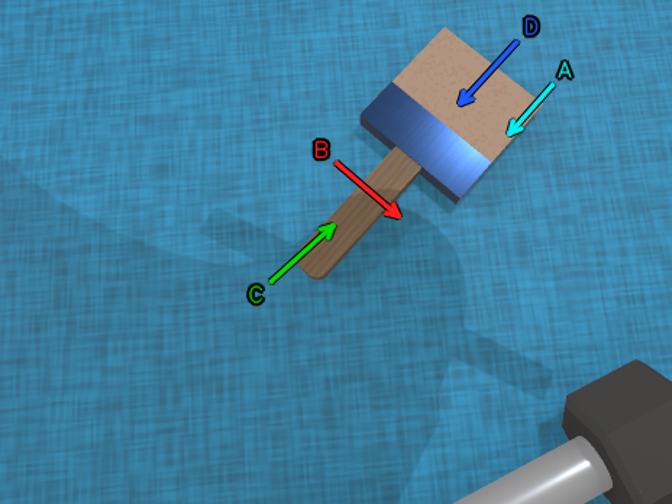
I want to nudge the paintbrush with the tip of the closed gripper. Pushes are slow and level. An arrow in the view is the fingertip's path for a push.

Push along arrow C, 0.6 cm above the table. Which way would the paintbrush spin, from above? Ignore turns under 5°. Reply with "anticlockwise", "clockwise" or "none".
none
